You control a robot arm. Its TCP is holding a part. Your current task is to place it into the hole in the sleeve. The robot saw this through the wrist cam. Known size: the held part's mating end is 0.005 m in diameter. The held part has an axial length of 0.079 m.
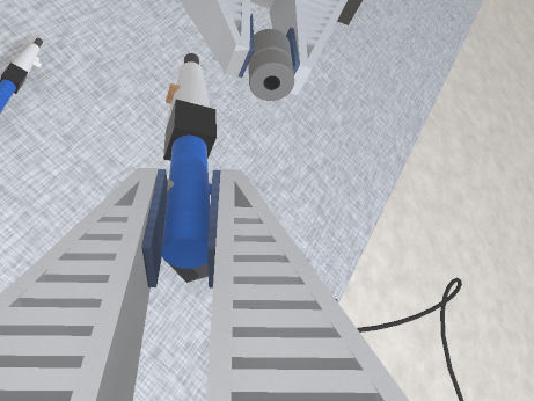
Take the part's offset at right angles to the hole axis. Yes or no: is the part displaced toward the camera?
Yes
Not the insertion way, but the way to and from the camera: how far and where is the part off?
9 mm too close to the camera
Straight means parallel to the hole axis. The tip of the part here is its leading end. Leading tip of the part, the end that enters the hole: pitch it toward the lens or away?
Toward the lens
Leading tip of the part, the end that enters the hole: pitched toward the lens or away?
Away
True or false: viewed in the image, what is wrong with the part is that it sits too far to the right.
False
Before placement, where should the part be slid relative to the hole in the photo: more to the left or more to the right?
It should be slid more to the right.
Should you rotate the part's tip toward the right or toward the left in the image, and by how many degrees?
Toward the right, 3°
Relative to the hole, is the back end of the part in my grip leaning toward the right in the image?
Yes
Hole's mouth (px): (271, 83)
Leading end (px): (191, 59)
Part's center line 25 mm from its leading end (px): (190, 104)
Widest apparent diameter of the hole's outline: 16 px
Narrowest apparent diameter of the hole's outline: 14 px
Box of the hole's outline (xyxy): [263, 76, 280, 89]
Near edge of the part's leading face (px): (191, 53)
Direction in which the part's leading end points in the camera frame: [-0.06, -0.72, 0.69]
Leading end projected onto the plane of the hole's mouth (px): (191, 58)
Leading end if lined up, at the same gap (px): (271, 83)
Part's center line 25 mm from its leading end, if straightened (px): (186, 106)
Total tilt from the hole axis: 3°
